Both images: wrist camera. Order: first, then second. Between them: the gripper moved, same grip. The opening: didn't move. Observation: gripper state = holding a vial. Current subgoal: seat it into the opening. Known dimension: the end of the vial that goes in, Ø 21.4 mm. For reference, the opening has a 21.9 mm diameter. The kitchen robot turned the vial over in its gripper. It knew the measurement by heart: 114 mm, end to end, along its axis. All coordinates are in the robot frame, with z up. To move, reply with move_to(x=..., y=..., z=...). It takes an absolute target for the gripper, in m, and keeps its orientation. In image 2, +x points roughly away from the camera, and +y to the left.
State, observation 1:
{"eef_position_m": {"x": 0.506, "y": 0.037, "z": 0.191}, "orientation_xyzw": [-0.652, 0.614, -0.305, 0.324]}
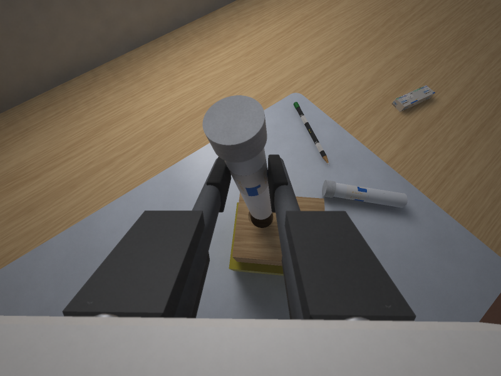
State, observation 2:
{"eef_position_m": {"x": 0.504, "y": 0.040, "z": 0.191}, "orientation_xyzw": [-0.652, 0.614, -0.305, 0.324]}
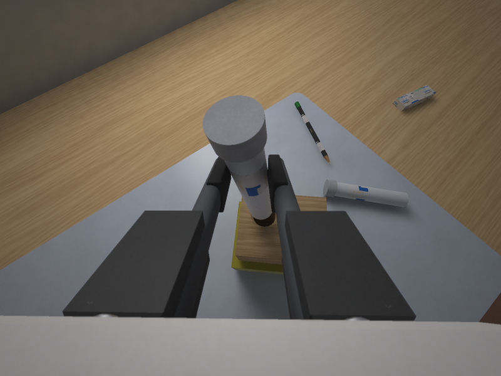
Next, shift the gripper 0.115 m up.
move_to(x=0.504, y=0.040, z=0.306)
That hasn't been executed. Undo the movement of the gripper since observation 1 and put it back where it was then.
move_to(x=0.506, y=0.037, z=0.191)
